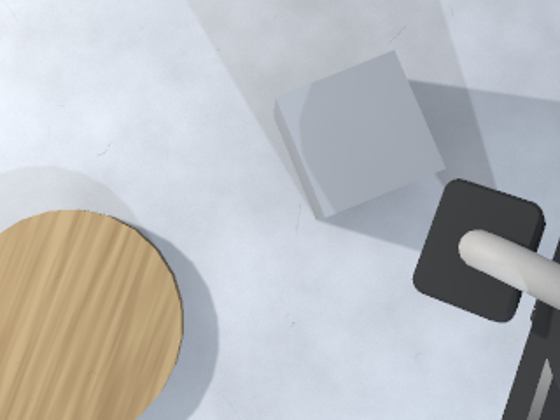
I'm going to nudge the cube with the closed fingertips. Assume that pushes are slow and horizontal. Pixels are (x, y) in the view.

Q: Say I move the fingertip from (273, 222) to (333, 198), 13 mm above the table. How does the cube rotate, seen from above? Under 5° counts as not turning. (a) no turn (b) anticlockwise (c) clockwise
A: b

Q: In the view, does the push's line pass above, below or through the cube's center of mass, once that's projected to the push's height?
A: Below it

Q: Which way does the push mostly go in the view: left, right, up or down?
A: right
